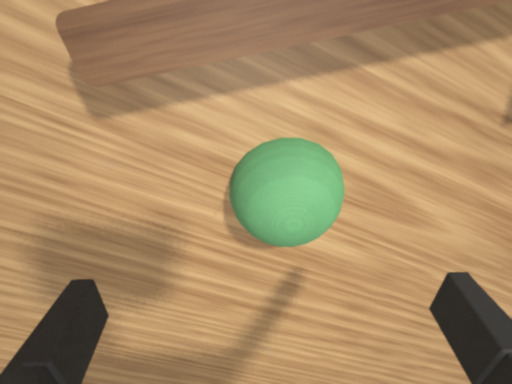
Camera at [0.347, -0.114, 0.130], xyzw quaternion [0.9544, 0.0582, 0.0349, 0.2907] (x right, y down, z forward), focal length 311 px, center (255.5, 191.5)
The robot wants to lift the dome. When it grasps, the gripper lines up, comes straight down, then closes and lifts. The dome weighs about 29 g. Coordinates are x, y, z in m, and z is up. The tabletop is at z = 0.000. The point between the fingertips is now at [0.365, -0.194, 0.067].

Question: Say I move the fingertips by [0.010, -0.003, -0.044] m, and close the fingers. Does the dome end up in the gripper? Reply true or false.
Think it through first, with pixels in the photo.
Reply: Open fingertips: [165, 219] and [403, 216]
Their height above the table: 0.023 m
Way in: clear.
The fingers overlap it by 0.006 m from their tips.
They meet a corner or a slope.
That's too steep for friction to hold.
Answer: false

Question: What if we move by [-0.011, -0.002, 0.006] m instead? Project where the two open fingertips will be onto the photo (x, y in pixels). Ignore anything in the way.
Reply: [57, 315] and [408, 307]

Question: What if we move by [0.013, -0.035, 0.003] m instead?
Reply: [149, 366] and [429, 358]

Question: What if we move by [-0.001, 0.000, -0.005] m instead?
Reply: [105, 285] and [426, 279]
